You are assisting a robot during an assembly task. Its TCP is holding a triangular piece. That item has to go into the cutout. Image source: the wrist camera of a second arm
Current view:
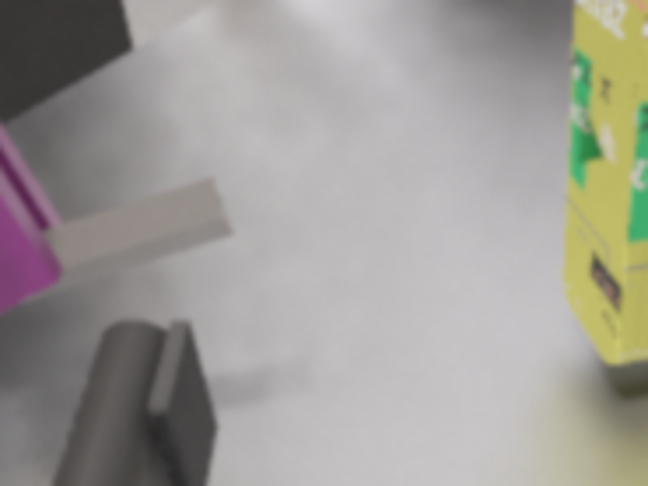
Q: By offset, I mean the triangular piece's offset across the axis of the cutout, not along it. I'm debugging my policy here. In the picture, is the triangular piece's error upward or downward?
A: Downward
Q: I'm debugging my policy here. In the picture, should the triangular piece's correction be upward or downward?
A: Upward
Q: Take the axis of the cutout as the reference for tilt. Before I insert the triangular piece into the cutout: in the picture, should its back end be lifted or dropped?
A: Lifted
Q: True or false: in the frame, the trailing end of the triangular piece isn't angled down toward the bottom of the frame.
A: False
